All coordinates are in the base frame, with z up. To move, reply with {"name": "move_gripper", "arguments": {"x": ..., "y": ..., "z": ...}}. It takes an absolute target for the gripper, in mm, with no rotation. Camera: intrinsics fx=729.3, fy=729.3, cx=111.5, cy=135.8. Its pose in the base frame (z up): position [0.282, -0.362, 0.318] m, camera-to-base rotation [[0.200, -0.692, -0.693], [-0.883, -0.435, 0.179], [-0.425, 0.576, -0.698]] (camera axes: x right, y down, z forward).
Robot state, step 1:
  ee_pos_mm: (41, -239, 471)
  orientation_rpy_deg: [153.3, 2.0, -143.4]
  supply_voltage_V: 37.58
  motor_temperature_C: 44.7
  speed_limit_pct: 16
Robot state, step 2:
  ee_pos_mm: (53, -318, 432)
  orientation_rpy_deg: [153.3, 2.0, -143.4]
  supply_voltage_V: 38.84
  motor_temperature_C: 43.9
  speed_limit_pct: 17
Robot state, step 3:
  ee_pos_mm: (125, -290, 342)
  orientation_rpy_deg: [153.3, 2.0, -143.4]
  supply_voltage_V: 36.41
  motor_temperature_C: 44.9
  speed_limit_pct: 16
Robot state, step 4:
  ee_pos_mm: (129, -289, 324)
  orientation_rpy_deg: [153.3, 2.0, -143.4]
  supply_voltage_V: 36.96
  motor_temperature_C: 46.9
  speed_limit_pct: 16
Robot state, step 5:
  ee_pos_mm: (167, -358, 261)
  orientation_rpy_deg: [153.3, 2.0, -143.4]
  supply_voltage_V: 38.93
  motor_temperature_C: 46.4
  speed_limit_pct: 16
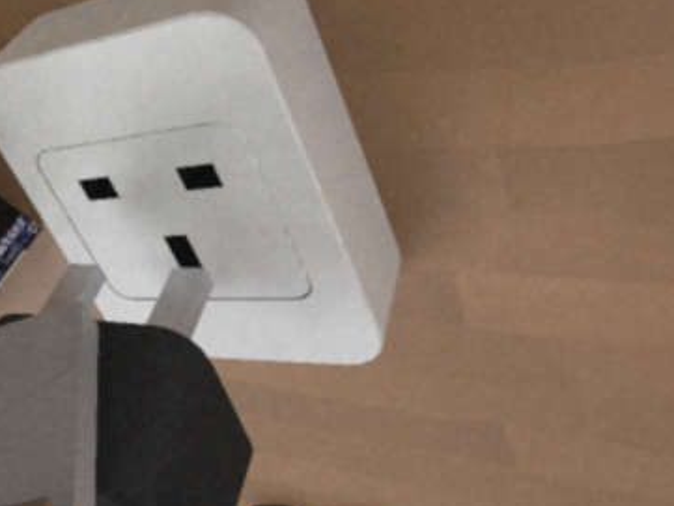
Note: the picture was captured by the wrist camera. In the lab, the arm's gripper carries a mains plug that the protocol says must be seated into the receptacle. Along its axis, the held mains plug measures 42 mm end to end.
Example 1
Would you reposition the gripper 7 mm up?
{"name": "move_gripper", "arguments": {"x": 167, "y": -358, "z": 268}}

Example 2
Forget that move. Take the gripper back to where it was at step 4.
{"name": "move_gripper", "arguments": {"x": 129, "y": -289, "z": 324}}

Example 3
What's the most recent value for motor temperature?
46.4 C
